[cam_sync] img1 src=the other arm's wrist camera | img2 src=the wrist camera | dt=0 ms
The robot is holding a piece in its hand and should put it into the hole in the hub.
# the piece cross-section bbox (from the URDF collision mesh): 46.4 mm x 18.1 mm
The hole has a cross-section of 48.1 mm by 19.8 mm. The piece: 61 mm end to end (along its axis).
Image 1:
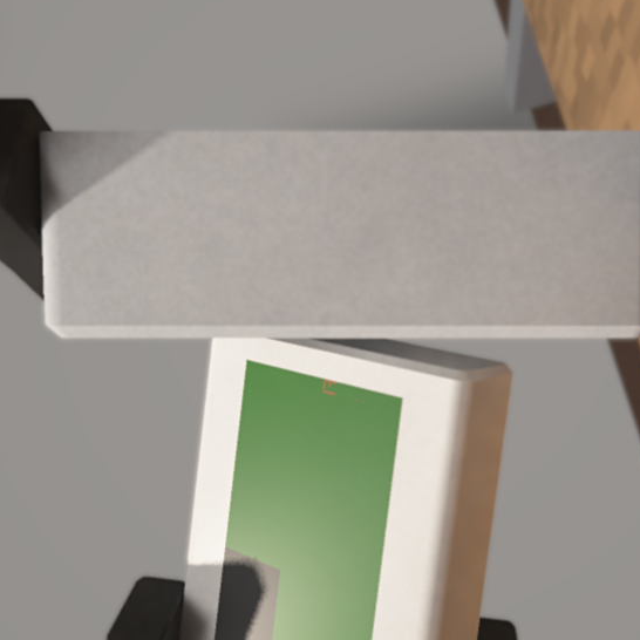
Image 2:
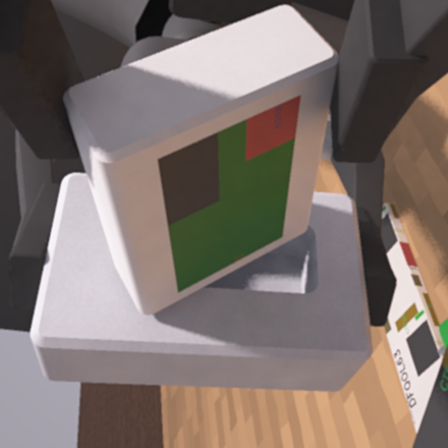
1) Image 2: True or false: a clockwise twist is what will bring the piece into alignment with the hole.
True
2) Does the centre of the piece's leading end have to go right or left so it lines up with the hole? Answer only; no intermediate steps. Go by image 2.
right
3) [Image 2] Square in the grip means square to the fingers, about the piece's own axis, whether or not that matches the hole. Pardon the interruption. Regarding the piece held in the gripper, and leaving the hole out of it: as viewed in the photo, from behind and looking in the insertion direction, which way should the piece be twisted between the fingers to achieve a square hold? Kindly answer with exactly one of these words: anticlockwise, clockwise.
clockwise
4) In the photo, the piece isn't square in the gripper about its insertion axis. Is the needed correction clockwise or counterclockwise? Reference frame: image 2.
Clockwise
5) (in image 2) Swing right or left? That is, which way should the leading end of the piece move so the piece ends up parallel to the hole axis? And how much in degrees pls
7 degrees left
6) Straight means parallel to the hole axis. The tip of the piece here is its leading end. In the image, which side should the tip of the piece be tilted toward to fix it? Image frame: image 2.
Left
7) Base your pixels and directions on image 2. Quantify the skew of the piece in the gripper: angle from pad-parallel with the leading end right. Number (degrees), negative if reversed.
0
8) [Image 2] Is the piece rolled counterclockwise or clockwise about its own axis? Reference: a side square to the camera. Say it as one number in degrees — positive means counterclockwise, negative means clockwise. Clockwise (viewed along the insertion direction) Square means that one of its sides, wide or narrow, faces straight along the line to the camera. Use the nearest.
27
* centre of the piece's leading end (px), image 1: [358, 340]
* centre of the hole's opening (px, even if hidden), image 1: [377, 321]
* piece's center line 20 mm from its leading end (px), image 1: [342, 466]
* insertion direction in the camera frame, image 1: [0.00, -1.00, -0.06]
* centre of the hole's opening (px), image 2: [223, 251]
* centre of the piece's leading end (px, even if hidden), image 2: [213, 244]
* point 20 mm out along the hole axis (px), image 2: [234, 210]
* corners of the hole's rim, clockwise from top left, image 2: [131, 210], [314, 223], [319, 294], [122, 282]
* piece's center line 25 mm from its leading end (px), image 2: [211, 188]
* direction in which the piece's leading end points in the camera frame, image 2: [-0.03, 0.61, 0.79]
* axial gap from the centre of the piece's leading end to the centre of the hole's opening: 2.9 mm
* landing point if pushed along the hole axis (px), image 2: [212, 250]
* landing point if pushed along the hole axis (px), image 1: [358, 321]
